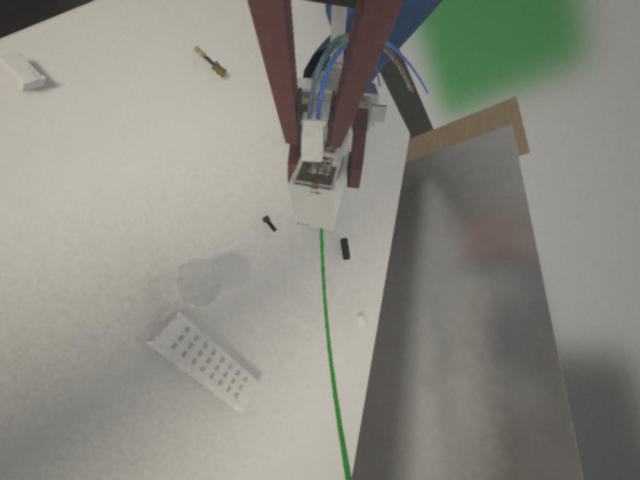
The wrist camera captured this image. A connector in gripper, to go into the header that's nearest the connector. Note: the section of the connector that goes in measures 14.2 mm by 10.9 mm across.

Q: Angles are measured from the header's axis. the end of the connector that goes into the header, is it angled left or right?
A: left
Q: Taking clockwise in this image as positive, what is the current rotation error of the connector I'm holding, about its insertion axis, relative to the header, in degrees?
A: -12°
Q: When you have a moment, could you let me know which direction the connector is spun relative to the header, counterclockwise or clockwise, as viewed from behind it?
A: Counterclockwise
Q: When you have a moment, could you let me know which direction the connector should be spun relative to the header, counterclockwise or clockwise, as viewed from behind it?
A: Clockwise
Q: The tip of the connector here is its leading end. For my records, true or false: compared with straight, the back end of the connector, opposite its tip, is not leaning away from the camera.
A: False
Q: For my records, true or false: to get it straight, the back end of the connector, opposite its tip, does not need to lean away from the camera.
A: True
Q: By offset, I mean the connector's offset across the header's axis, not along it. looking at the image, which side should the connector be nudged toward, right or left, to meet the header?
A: right
